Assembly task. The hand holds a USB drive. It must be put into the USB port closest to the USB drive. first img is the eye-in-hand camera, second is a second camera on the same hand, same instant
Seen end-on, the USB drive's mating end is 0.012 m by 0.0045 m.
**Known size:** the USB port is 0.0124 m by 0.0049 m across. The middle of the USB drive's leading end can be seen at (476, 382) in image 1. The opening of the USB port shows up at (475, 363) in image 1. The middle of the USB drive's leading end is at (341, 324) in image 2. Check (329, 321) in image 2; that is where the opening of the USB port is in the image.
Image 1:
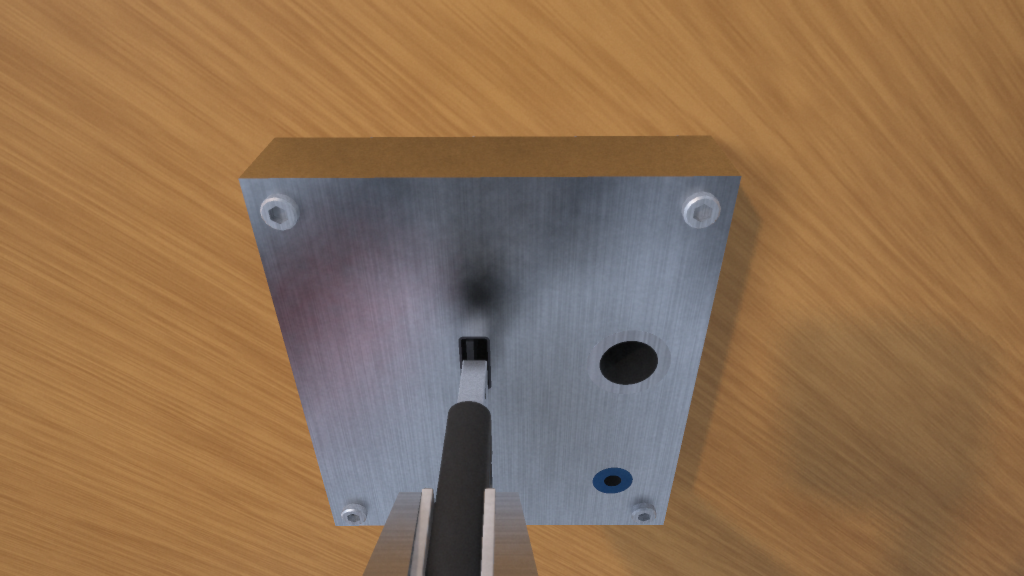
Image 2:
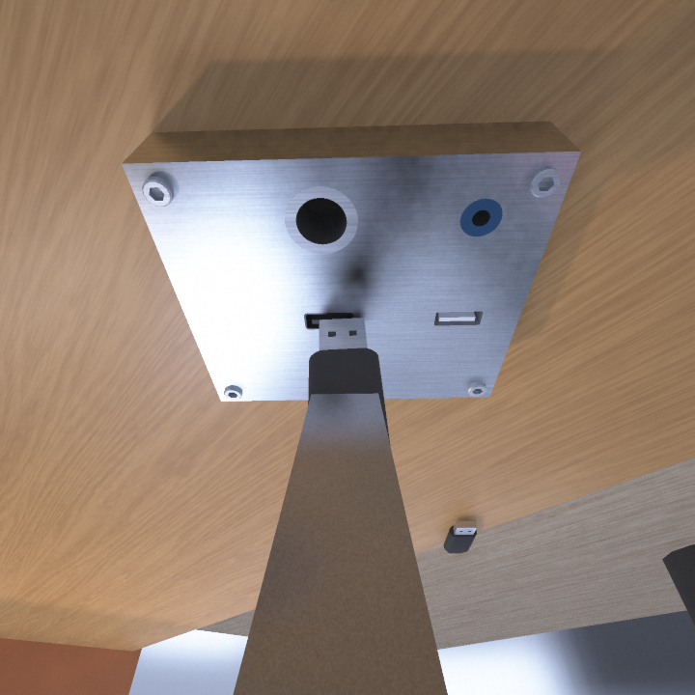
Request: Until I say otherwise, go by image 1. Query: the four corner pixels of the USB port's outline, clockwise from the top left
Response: (460, 338), (487, 338), (489, 387), (464, 387)

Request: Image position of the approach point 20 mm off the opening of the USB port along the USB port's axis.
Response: (469, 445)

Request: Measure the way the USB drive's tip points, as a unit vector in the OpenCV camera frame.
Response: [0.03, -0.61, 0.80]

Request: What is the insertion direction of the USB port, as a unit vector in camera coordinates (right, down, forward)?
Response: [0.00, -0.57, 0.82]

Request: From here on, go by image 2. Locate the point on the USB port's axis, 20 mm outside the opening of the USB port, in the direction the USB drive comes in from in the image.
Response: (326, 378)

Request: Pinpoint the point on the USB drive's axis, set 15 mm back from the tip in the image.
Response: (344, 367)

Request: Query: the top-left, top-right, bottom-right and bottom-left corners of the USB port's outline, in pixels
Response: (305, 314), (352, 313), (352, 327), (307, 328)

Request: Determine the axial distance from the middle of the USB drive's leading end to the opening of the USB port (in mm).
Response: 1

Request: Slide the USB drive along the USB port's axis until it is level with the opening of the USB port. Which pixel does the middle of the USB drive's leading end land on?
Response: (342, 320)

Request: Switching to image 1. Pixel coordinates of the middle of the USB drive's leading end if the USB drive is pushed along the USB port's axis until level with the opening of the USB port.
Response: (476, 377)

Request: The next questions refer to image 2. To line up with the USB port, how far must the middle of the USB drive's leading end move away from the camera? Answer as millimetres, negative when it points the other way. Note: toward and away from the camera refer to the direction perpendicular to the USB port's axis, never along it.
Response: 0

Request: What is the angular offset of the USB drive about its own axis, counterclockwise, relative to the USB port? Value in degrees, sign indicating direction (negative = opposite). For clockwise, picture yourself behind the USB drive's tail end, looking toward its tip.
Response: 0

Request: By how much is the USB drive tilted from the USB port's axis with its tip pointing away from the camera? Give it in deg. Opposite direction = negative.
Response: -1

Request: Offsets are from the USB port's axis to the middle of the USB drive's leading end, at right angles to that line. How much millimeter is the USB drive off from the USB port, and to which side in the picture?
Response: 3 mm to the right

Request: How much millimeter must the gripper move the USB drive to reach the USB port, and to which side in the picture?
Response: 3 mm to the left
